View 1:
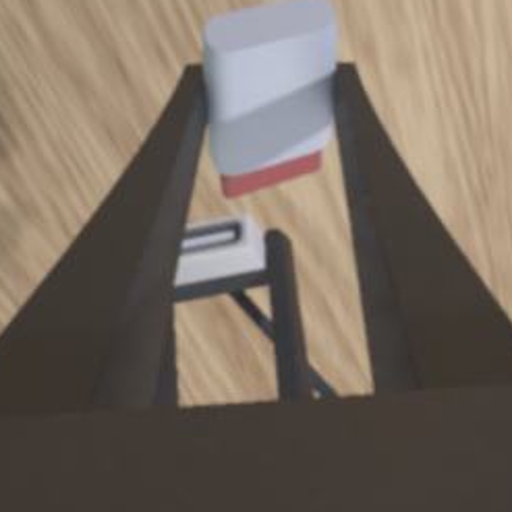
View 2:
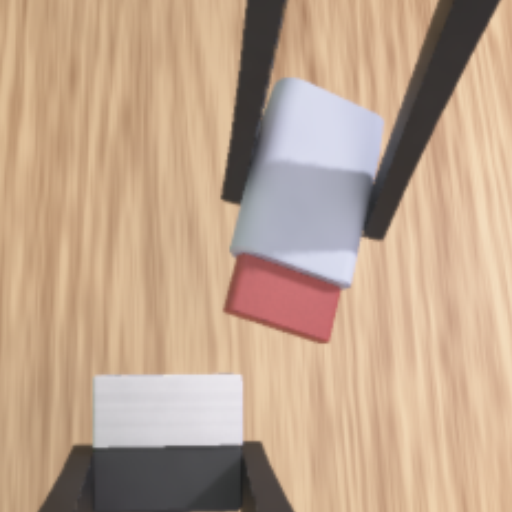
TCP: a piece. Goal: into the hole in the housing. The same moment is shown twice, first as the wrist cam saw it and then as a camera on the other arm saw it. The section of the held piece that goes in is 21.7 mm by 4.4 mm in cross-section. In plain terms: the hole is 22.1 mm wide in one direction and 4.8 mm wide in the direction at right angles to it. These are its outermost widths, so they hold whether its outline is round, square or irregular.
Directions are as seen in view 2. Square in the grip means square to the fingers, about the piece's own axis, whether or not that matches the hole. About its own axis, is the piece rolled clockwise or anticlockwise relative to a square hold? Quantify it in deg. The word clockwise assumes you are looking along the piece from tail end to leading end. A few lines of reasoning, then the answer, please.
Across its leading end, its midline runs from (224,310) to (326,343)
Square in the fingers, that would run from (220,313) to (332,341)
So it's rolled about 19° anticlockwise
Final answer: 19 degrees anticlockwise
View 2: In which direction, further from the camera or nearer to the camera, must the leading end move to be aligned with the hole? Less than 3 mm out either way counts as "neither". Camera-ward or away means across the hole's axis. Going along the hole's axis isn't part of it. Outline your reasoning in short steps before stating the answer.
View 2: leading end at (276,327), hole at (168,374)
View 1: leading end at (271,177), hole at (191,240)
Let g be the gap along the axis, d the offset away from view 2's camera, and s the offset to the right in view 2
s ≈ 19.8 mm
In view 2 it looks 8.7 mm out along the axis: 1.0 g + 0.01 d = 8.7
In view 1 it looks -1.5 mm out along the axis: 0.5 g + 0.67 d - 0.55 s = -1.5
Solving: g = 8.6 mm, d = 7.6 mm
Final answer: Nearer
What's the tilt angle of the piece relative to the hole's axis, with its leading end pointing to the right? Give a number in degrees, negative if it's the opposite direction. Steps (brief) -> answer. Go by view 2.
Leading end at (276,327)
30 mm back along its center line: (311,181)
If it were straight, that would be at (276,169)
The difference has a component of 37.1 px to the right
At about 5.16 px/mm, that's 37.1 / 5.16 = 7.2 mm
Its tail end leans asin(7.2 / 30) = 14° that way, so its leading end points to the left
Final answer: -14
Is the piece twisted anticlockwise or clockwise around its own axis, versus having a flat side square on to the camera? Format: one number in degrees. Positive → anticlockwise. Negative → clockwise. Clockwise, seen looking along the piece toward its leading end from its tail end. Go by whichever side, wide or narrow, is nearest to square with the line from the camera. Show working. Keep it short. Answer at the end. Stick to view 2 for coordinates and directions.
Across its leading end, its midline runs from (224,310) to (326,343)
Square to the camera, that would run from (220,314) to (332,340)
So it's rolled about 22° anticlockwise
Final answer: 22
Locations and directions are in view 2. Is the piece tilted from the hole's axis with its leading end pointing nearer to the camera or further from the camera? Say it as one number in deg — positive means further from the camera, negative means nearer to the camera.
-9
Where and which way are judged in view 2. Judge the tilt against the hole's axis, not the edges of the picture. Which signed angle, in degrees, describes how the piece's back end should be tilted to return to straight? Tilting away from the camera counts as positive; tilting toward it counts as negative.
-9°
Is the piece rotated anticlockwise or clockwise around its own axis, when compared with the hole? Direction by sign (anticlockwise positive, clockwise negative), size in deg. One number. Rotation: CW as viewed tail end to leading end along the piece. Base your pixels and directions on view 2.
17
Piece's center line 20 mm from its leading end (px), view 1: (271,117)
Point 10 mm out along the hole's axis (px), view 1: (176,222)
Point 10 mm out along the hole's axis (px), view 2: (168,318)
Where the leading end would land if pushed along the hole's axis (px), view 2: (277,373)
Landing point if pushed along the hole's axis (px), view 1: (281,194)
